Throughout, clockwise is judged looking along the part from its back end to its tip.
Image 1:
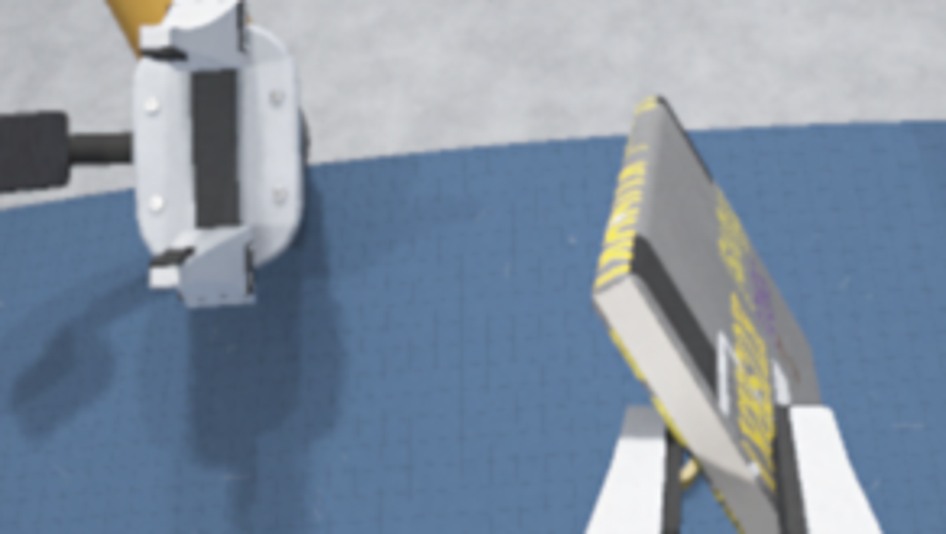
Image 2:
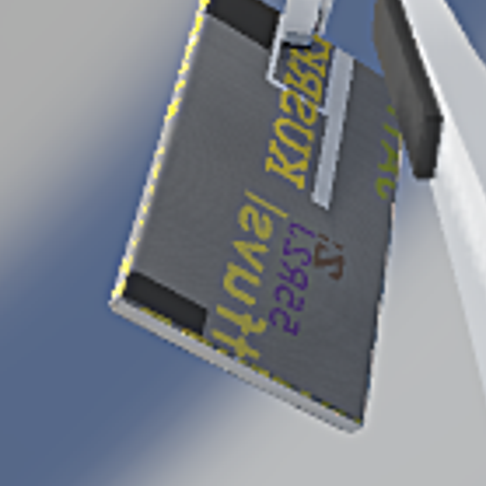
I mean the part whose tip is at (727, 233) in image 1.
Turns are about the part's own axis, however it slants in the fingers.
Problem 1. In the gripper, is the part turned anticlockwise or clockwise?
anticlockwise

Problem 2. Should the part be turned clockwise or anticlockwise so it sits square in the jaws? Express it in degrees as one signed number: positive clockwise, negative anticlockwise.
+30
